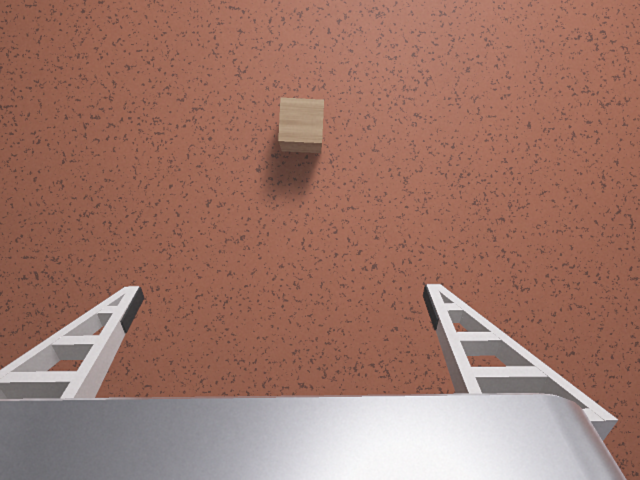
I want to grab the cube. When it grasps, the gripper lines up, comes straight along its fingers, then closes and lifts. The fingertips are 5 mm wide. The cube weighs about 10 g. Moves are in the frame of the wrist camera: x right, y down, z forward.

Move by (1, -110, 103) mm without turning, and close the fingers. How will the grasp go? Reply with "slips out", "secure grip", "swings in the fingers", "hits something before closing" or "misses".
misses

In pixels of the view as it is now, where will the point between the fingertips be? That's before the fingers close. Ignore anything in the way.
(301, 80)

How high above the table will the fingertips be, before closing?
25 mm
